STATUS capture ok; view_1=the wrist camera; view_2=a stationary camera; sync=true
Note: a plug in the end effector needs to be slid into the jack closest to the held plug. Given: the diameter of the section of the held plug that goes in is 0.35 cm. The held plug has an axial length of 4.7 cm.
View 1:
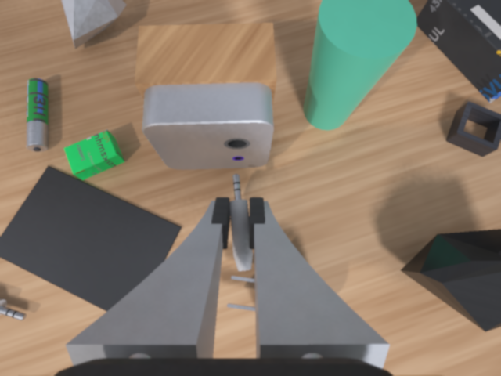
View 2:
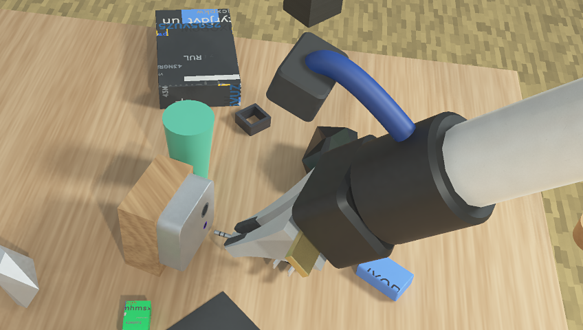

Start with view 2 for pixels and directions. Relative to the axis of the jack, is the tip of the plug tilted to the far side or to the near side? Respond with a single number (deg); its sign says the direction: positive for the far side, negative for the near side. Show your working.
If it were straight, the plug would be seen about 75° from end-on
It's seen about 77° from end-on
Its tail end leans 77 - 75 = 2° to the far side, so its tip points to the near side
Answer: -2
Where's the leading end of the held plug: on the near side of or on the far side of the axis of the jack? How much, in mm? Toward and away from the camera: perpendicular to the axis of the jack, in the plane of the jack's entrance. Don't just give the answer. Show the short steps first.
View 2: tip at (214, 231), jack at (205, 225)
View 1: tip at (236, 174), jack at (238, 158)
Let g be the gap along the axis, d the offset away from view 2's camera, and s the offset downward in view 2
s ≈ 2.2 mm
In view 2 it looks 7.9 mm out along the axis: 0.96 g + 0.28 d = 7.9
In view 1 it looks -1.4 mm across the axis (right is positive): 0.6 d - 0.8 s = -1.4
Solving: g = 8.1 mm, d = 0.6 mm
Answer: 0.6 mm to the far side
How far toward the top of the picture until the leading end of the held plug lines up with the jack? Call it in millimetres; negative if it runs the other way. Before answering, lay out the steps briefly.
Tip at (214, 231), jack at (205, 225)
Gap along the axis ≈ 8.0 mm
Pushed straight in, it lands at (204, 228)
Its miss has a component of 3.0 px toward the bottom of the picture
Scale that way ≈ 1.36 px/mm
Offset = 3.0 / 1.36 = 2.2 mm
Answer: +2.2
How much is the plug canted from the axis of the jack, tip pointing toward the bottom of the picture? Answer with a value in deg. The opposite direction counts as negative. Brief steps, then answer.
Tip at (214, 231)
10 mm back along its center line: (226, 235)
If it were straight, that would be at (226, 236)
The difference has a component of 0.6 px toward the top of the picture
At about 1.37 px/mm, that's 0.6 / 1.37 = 0.4 mm
Its tail end leans asin(0.4 / 10) = 2° that way, so its tip points toward the bottom of the picture
Answer: +2
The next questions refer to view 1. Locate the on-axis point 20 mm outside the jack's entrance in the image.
(239, 196)
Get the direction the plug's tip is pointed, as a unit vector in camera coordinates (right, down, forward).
[-0.10, -0.96, 0.27]
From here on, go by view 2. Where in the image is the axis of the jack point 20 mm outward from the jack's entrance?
(229, 234)
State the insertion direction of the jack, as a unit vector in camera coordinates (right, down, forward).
[-0.93, -0.31, 0.20]
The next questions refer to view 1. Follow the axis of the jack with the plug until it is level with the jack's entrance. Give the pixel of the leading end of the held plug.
(235, 159)
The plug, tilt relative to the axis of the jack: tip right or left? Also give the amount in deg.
4 degrees left
